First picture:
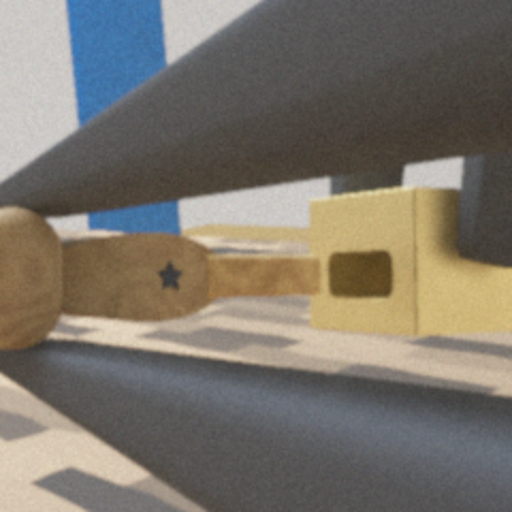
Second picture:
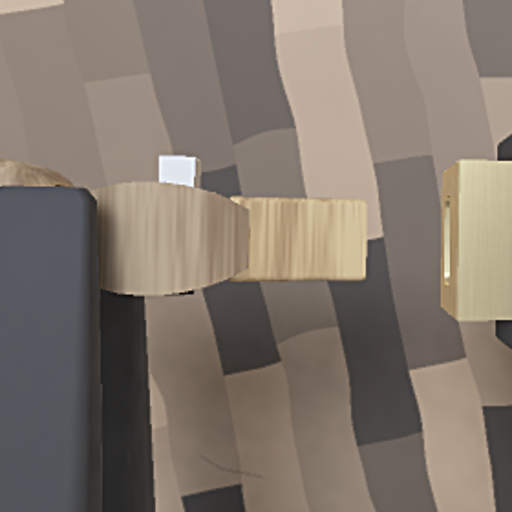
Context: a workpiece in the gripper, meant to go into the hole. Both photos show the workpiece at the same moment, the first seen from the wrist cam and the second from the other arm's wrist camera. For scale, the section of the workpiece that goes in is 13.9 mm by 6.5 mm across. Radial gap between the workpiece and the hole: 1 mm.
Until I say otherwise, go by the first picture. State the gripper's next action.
It's lined up and straight, so push it straight in.
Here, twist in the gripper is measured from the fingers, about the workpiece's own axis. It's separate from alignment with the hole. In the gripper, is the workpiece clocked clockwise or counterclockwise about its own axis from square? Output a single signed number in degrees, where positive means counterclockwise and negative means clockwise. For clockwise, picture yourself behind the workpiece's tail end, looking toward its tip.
0
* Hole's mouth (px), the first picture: [359, 274]
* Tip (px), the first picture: [294, 275]
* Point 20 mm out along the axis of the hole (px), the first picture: [265, 275]
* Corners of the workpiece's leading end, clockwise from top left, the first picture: [269, 258], [320, 256], [321, 294], [270, 293]
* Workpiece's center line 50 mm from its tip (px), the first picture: [17, 278]
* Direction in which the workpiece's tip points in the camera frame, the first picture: [0.91, 0.00, 0.41]
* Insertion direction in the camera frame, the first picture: [0.91, 0.00, 0.41]
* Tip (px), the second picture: [366, 240]
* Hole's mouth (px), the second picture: [447, 240]
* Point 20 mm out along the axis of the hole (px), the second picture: [330, 239]
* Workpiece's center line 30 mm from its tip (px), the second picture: [178, 238]
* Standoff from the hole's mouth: 14 mm
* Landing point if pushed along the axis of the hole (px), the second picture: [447, 240]
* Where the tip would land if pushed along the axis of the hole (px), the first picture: [359, 274]
